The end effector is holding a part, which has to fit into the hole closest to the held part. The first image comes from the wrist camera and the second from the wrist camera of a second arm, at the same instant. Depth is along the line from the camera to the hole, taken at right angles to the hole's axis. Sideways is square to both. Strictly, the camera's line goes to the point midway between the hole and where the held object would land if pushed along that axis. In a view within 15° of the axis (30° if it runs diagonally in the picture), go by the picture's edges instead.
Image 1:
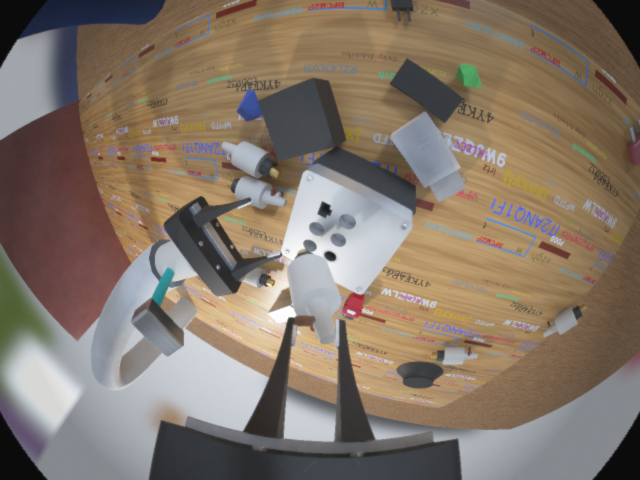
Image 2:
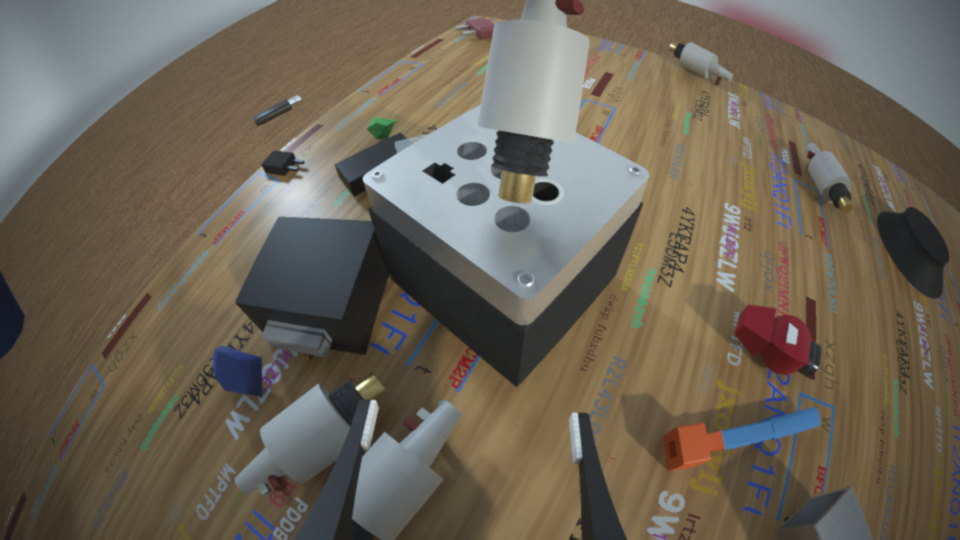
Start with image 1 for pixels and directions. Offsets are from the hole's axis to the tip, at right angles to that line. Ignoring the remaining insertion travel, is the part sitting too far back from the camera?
Yes.
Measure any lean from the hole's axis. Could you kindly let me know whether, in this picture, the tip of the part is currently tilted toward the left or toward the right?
The tip is tilted toward the left.
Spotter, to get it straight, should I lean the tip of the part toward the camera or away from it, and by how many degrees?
Toward the camera, 21.2°
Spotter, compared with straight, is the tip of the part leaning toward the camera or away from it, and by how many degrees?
Away from the camera, 21.2°
